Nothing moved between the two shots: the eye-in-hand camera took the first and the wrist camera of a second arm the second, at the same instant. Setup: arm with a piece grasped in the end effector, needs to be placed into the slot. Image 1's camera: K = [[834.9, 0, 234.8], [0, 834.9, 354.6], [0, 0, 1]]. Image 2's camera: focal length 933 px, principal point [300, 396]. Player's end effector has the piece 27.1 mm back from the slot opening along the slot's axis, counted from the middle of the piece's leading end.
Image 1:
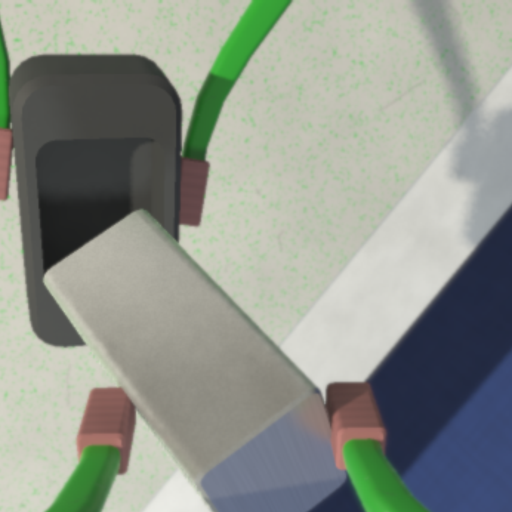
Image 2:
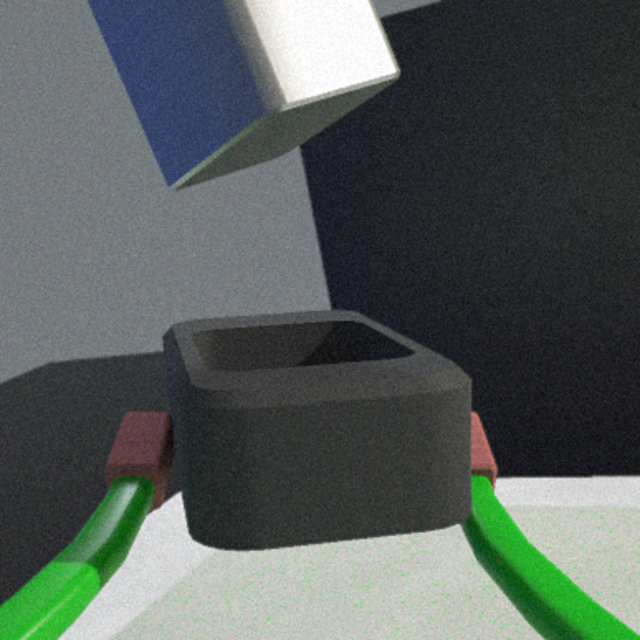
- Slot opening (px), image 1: [103, 219]
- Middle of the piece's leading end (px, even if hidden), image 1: [122, 292]
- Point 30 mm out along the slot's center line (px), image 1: [125, 286]
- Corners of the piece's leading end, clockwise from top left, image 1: [41, 274], [141, 206], [190, 307], [106, 367]
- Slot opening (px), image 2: [293, 342]
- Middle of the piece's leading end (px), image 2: [280, 137]
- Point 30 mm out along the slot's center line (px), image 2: [282, 113]
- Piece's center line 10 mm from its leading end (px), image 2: [250, 65]
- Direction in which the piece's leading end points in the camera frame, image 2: [0.39, 0.91, 0.11]
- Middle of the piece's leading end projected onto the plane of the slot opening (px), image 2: [290, 339]
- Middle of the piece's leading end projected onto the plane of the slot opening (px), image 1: [103, 231]
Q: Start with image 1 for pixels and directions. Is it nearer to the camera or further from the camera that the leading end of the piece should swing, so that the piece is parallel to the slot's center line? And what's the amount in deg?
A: 14 deg further
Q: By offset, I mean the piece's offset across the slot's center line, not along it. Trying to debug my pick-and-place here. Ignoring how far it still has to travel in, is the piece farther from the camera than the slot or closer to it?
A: Farther
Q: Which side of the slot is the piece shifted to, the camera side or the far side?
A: The far side, 3 mm.
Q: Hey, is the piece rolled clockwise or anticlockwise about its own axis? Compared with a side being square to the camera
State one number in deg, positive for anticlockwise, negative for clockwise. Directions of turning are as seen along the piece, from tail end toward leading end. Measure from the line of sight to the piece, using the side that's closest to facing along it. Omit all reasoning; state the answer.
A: -7
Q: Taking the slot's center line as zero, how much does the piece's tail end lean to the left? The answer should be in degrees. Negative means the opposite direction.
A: -16
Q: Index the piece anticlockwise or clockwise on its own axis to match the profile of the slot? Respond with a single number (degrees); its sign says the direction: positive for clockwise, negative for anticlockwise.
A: +26
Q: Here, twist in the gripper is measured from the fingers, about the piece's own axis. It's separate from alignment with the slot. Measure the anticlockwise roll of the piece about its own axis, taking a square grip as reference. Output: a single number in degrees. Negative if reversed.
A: +16
